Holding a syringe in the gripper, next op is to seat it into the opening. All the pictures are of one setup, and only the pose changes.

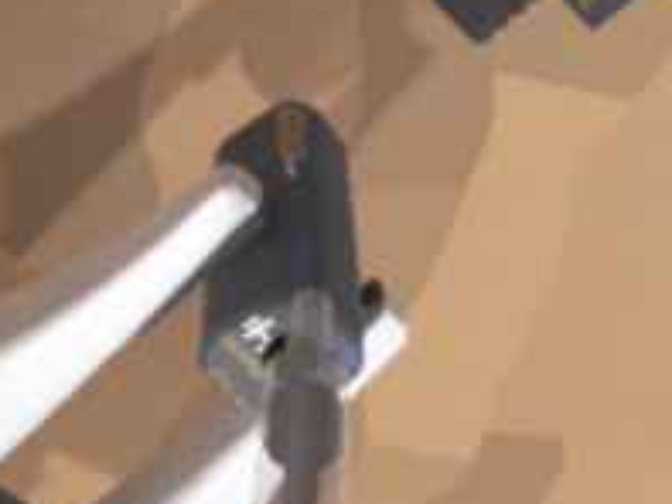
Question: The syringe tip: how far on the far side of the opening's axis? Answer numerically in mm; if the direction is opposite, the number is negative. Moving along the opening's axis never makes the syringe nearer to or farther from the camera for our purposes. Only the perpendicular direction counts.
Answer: -10
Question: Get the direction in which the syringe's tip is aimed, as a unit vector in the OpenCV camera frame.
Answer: [0.05, -0.64, 0.77]

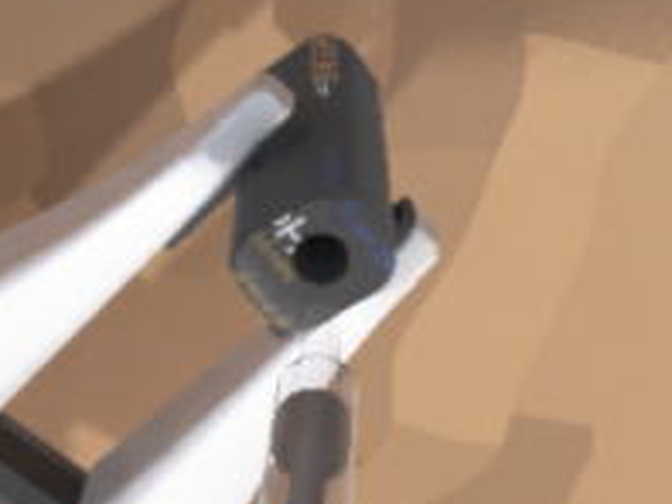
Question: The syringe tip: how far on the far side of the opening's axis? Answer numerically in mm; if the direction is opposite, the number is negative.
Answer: 3
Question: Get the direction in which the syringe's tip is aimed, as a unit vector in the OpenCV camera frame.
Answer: [0.07, -0.60, 0.79]

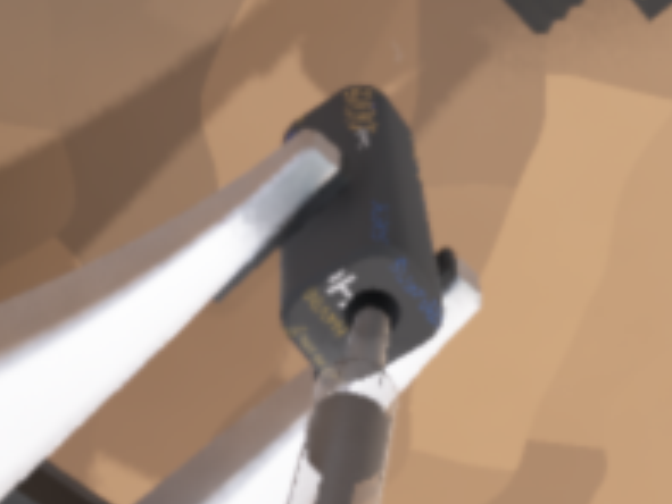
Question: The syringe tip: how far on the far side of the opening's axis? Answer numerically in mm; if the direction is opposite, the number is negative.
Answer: -4
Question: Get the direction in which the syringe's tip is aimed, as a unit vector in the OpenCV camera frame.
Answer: [0.16, -0.59, 0.79]

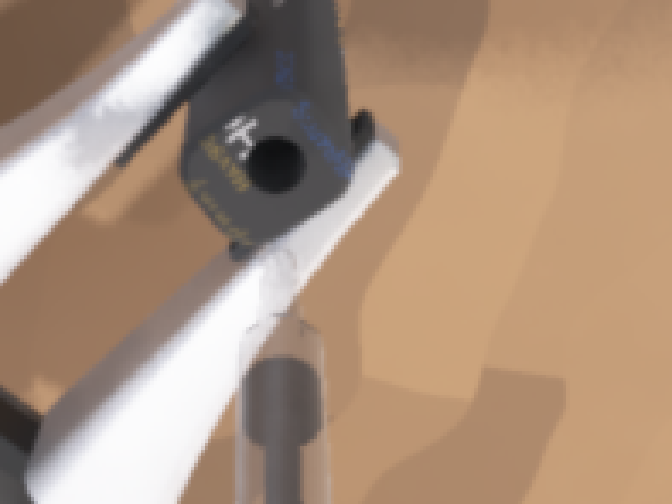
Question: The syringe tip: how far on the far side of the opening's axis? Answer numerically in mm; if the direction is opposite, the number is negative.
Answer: 8
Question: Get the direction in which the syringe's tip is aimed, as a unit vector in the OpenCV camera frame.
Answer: [-0.02, -0.72, 0.69]
